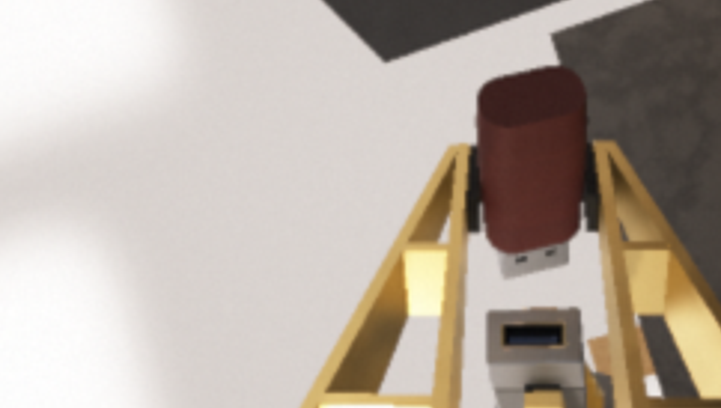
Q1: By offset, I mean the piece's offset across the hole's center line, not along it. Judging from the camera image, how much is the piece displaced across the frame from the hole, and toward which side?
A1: 2.1 mm toward the right

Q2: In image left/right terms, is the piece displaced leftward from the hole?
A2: No

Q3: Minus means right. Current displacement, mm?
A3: -2.1 mm

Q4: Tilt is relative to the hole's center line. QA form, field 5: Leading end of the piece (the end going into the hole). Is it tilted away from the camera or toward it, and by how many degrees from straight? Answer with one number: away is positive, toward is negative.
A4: -2°

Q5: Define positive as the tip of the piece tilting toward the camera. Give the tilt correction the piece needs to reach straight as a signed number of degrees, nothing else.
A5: -2

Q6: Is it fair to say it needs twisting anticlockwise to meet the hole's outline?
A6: No

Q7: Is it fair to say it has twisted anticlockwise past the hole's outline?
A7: Yes

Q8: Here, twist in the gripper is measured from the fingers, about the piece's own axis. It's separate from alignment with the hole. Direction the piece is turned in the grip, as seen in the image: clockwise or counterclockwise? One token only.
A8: counterclockwise

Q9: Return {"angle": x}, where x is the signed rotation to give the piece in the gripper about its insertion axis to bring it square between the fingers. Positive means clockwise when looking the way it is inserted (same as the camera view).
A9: {"angle": 15}

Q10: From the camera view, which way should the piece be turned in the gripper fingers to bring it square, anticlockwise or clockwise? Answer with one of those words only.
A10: clockwise

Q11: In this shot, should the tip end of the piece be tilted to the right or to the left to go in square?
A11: It should be tilted to the right.
